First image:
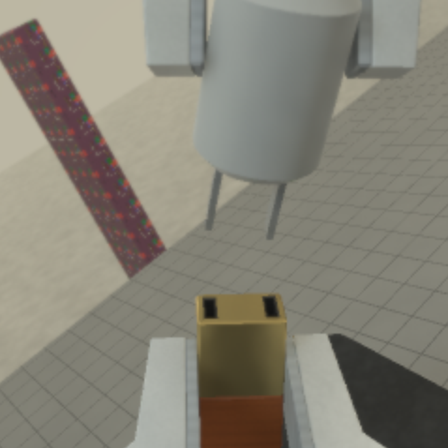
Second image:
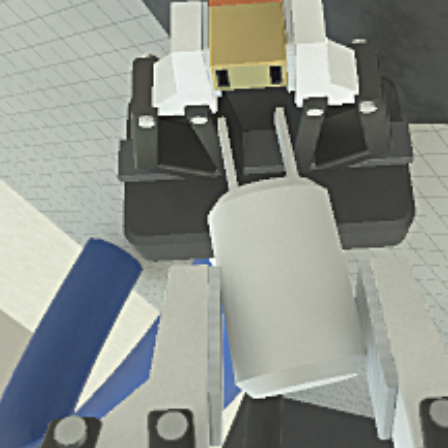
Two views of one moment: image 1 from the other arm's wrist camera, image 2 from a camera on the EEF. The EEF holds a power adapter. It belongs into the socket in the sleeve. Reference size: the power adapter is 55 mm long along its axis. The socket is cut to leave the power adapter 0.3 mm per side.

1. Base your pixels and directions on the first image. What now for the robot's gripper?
Tilt the power adapter's back end 9.2° left and 8.8° to the far side, pivoting on its leading end. Twist it 4.5° counterclockwise, as seen from its back end. Shift the power adapter 1 mm right and 7 mm to the near side. Then push it straight in.

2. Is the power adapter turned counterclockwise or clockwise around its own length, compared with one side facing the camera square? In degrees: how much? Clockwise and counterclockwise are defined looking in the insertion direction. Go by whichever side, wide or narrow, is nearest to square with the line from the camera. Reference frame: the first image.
Counterclockwise, 6.5°

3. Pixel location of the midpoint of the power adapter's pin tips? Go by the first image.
[238, 226]

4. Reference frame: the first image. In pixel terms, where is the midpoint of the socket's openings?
[240, 307]

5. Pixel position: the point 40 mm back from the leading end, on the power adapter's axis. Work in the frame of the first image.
[276, 51]

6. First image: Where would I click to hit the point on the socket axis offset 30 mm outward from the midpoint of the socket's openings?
[242, 175]

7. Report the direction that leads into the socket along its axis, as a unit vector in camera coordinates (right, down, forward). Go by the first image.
[0.00, 0.94, 0.34]

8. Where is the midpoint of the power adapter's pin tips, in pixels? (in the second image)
[249, 117]

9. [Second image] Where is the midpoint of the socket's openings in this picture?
[249, 77]

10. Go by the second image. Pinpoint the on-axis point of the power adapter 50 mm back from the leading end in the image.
[300, 359]

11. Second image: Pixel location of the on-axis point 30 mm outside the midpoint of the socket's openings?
[254, 192]

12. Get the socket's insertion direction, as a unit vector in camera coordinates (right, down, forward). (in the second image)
[-0.04, -0.79, 0.61]

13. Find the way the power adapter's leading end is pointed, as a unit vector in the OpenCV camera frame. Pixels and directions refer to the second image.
[-0.20, -0.86, 0.47]

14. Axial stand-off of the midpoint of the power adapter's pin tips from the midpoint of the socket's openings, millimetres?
15 mm

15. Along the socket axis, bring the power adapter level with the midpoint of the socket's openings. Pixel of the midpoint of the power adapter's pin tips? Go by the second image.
[247, 61]

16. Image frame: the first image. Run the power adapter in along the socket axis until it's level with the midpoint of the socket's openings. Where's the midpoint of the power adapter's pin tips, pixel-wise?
[237, 289]
